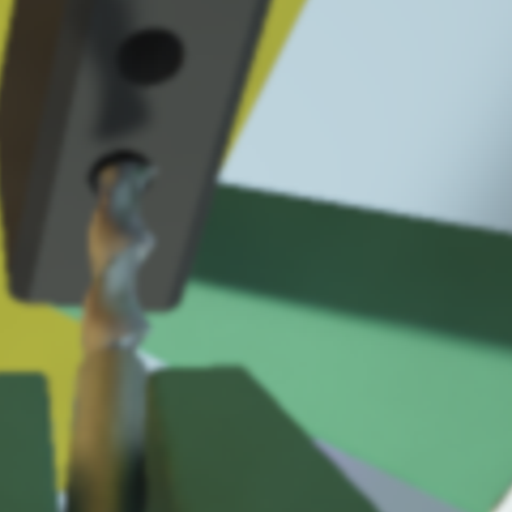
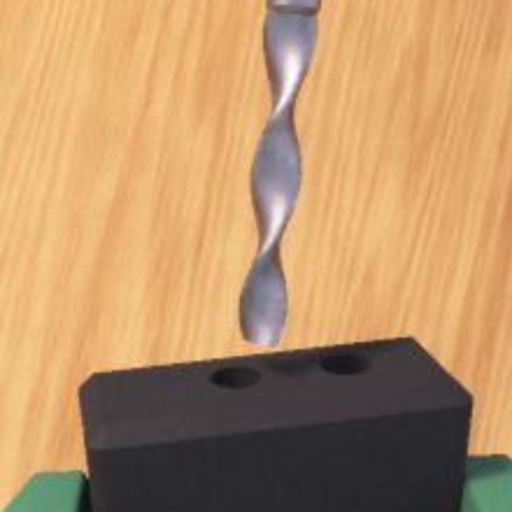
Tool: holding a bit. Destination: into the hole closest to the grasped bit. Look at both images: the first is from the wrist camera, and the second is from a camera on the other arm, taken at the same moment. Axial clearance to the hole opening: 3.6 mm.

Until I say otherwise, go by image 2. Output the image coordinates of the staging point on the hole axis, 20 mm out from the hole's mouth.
(231, 191)
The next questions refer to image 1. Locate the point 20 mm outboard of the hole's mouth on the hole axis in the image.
(147, 324)
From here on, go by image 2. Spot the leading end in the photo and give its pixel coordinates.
(259, 341)
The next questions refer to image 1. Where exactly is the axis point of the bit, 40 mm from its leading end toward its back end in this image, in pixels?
(109, 438)
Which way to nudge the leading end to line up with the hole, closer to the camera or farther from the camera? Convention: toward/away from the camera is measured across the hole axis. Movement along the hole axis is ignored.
Farther
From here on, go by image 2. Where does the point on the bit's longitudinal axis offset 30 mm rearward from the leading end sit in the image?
(289, 37)
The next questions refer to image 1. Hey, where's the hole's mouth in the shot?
(120, 176)
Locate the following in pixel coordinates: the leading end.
(126, 175)
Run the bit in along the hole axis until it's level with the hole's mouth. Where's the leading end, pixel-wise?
(121, 150)
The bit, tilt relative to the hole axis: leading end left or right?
Right
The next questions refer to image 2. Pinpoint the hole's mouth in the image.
(235, 377)
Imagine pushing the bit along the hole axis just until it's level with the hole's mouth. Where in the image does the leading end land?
(259, 372)
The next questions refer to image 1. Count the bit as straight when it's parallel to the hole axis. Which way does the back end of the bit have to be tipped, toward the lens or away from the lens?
Away from the lens
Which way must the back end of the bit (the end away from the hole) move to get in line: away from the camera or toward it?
Away from the camera
